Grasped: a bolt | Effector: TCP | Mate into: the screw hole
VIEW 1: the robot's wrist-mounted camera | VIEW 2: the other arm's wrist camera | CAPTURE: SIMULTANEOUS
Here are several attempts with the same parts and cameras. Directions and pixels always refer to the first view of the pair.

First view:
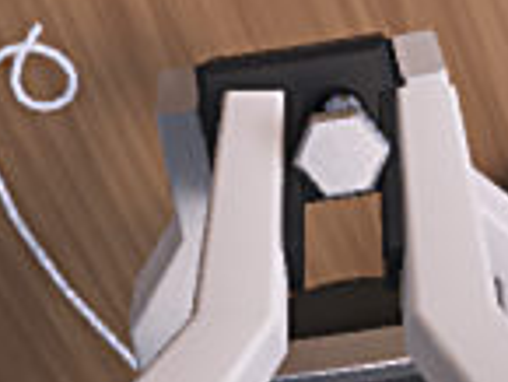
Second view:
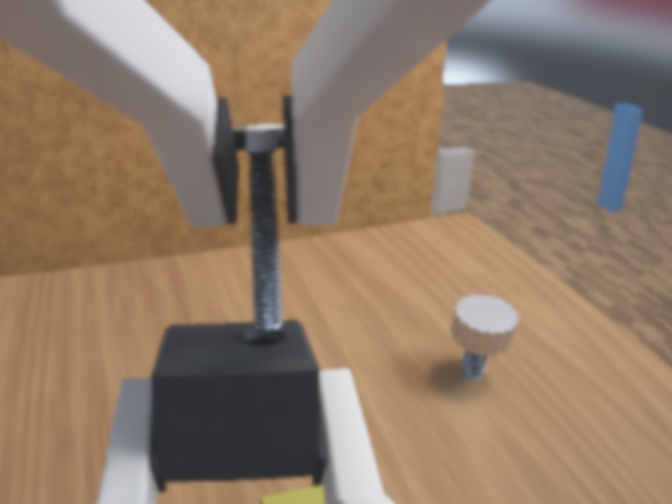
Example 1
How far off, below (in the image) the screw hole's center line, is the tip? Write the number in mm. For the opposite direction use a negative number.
-0.7
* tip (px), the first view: [342, 114]

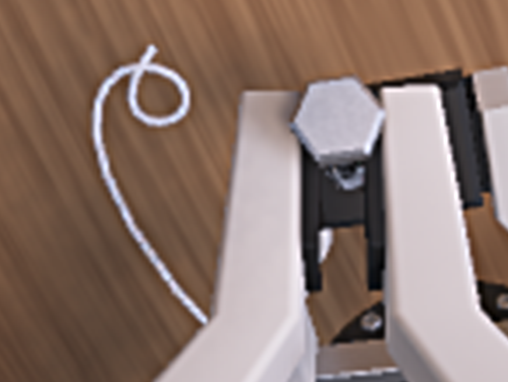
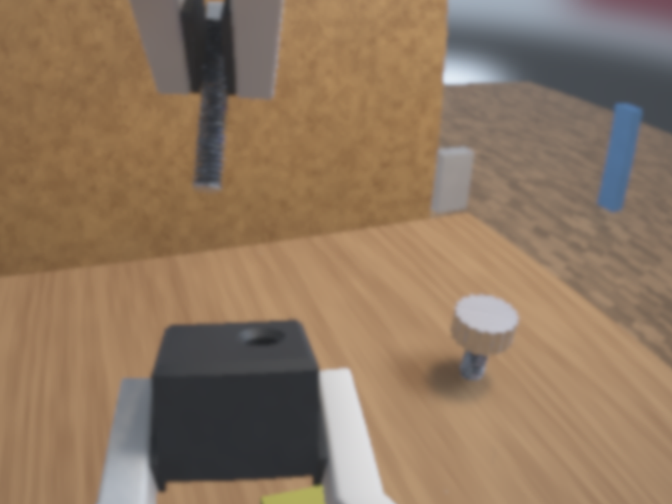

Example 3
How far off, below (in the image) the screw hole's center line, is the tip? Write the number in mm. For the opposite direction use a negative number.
-1.0
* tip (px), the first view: [347, 170]

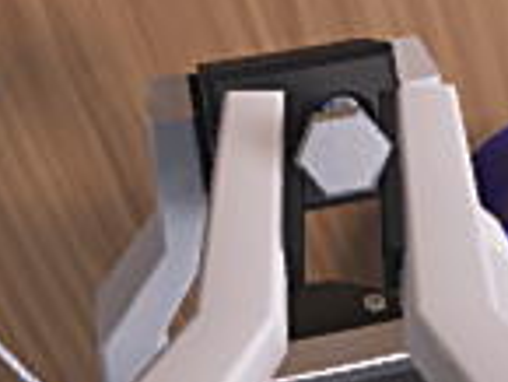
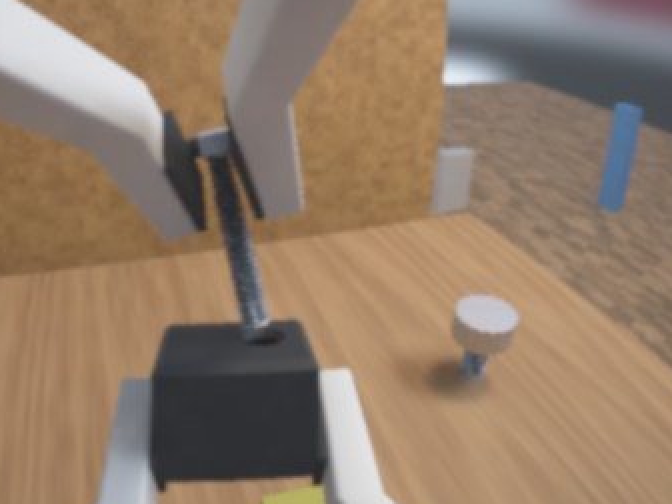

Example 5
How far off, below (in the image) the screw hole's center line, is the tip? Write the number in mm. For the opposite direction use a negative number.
-1.4
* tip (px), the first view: [340, 115]

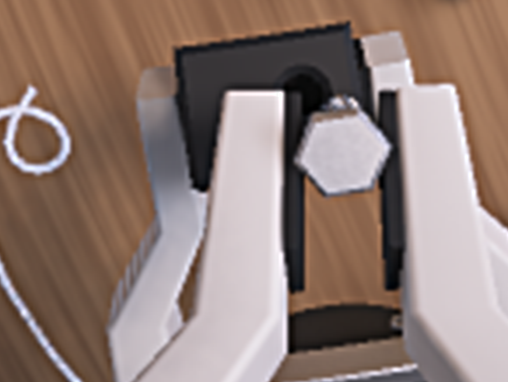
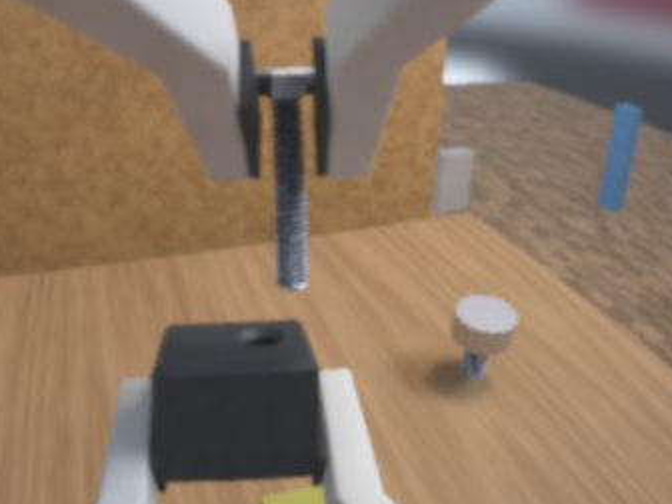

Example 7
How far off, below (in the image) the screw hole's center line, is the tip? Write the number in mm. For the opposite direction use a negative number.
3.7
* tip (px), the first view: [340, 115]

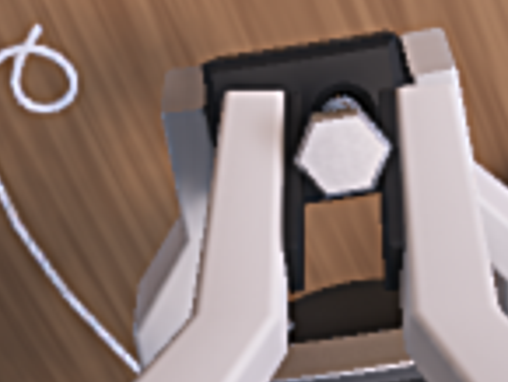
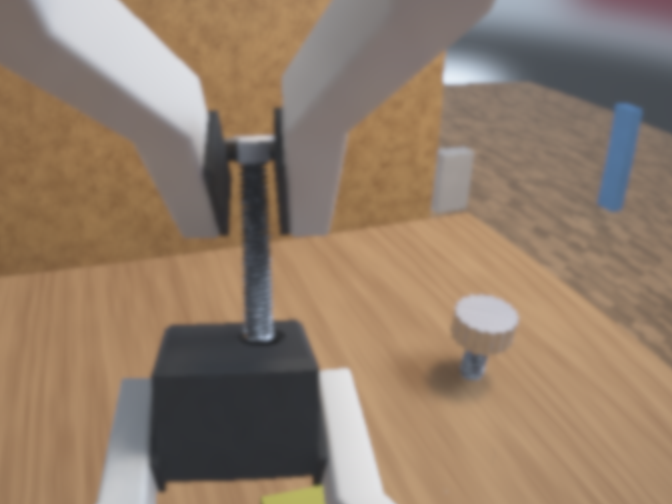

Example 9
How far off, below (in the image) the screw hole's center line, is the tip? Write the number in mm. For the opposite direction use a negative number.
0.1
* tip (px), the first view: [340, 115]

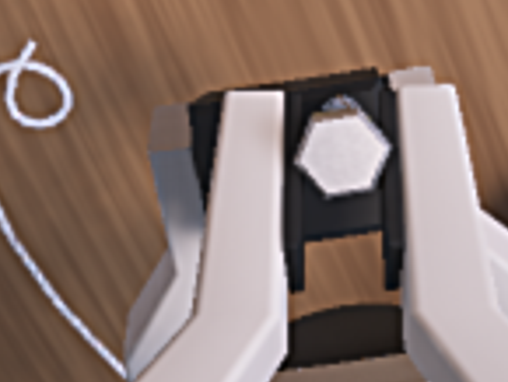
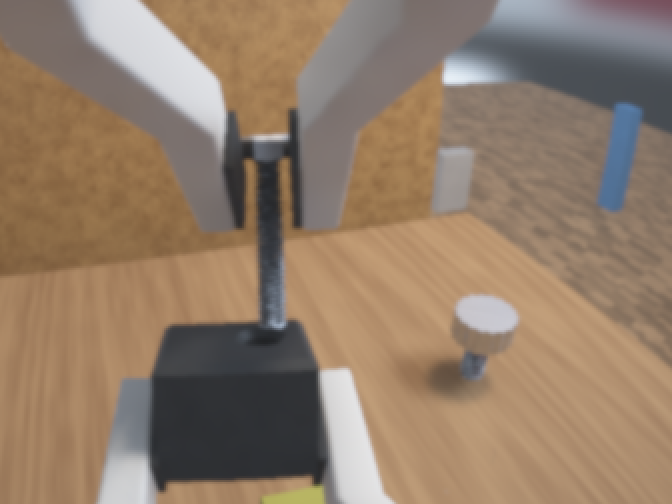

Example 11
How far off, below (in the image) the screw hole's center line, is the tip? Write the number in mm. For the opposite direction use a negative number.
-6.5
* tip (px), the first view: [340, 115]
